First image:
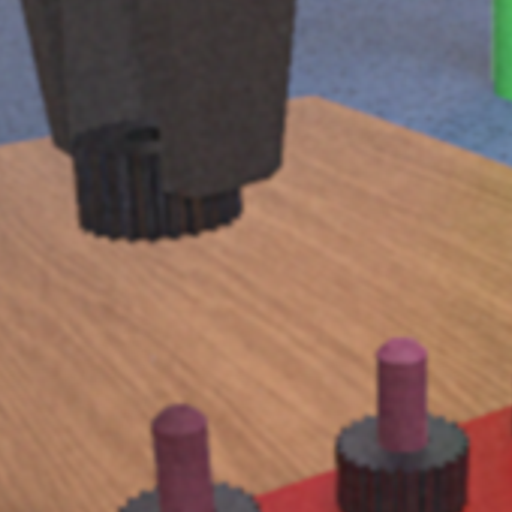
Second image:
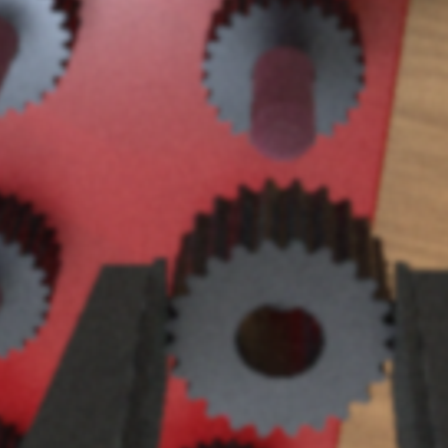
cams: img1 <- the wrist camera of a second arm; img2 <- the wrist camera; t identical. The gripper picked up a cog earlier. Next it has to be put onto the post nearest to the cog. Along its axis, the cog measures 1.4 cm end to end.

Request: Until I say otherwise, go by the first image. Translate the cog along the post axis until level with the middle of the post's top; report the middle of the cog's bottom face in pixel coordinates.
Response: (177, 411)
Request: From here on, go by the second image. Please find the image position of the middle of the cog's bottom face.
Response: (280, 272)
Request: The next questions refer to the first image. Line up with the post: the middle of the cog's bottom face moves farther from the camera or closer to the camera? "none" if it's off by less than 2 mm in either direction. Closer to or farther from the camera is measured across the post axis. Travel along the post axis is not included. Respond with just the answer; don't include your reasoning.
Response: none
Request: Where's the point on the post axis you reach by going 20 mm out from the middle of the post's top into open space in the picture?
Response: (168, 300)
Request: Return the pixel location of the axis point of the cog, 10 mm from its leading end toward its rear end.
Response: (156, 155)
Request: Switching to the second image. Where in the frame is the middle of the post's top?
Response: (282, 138)
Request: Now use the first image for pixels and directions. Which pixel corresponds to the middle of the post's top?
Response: (177, 411)
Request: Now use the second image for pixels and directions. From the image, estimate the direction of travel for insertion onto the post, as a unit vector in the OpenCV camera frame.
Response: [0.01, -0.32, 0.95]
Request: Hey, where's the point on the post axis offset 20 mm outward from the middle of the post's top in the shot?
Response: (281, 211)
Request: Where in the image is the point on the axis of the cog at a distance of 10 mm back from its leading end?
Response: (280, 322)
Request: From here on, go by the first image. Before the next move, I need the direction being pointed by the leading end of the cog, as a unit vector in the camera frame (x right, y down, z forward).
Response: [0.04, 0.91, 0.41]
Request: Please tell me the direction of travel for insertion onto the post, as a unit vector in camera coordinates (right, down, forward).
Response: [0.04, 0.91, 0.41]
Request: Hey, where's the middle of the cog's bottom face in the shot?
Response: (160, 216)
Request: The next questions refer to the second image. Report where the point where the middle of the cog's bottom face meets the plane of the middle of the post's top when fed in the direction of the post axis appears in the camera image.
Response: (282, 138)
